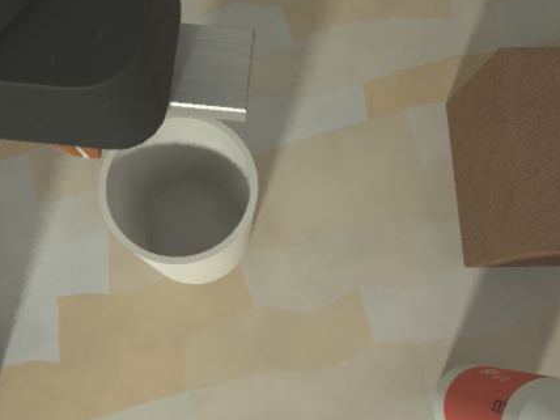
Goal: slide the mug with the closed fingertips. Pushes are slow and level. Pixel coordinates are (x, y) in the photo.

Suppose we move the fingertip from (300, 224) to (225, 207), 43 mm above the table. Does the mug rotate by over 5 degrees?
No
